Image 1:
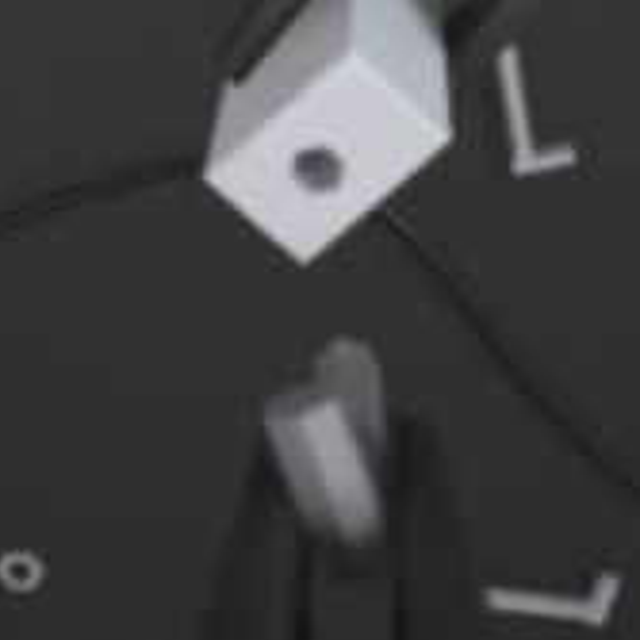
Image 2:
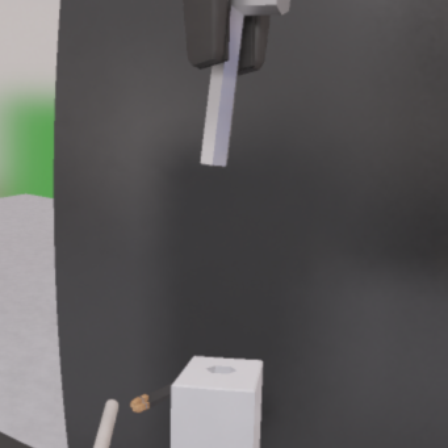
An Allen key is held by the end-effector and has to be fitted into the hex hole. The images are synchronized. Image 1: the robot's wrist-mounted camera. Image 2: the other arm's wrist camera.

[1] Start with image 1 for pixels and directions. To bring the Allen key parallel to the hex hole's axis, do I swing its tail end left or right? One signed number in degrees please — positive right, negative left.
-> -1
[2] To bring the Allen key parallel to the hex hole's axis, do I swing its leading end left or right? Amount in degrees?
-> Right, 1°
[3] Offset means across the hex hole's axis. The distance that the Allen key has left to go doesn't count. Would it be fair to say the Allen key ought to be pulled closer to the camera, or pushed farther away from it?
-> pushed
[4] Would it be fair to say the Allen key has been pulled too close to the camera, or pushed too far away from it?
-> pulled
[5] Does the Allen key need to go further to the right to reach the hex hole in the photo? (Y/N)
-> N
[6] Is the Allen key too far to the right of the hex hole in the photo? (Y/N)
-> Y
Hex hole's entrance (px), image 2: [221, 369]
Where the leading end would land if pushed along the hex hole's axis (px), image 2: [206, 372]
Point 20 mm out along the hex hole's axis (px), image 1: [309, 256]
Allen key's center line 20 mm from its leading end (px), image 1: [349, 462]
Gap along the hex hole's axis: 41.1 mm
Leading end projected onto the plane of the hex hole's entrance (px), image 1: [354, 167]
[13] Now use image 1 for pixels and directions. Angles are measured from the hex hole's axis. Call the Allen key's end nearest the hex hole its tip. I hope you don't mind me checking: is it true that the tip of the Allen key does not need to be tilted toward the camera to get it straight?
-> No
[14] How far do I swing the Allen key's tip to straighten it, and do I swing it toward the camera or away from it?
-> 10°, toward the camera
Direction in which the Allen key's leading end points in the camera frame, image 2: [-0.12, 0.99, -0.03]
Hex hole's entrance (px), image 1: [317, 170]
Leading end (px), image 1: [346, 364]
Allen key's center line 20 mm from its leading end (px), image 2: [225, 63]
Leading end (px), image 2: [213, 165]
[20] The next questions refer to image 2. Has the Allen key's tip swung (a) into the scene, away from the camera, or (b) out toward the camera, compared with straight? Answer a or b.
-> a
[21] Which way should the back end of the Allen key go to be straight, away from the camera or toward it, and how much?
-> Away from the camera, 9 degrees.
